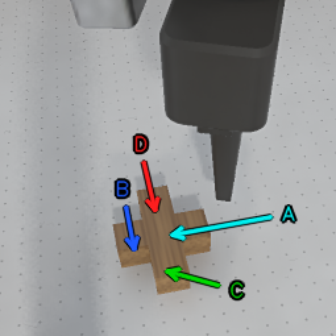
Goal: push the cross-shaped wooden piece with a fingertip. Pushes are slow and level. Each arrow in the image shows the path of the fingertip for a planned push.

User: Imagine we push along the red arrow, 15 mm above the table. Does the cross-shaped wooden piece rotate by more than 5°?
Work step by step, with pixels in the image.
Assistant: The push goes from (143, 162) to (155, 210).
In the image, it goes mostly down.
The center of mass is at (162, 238).
The push's line passes through the center of mass.
Pushing down, through the center of mass, slides it with almost no turn.
Answer: No
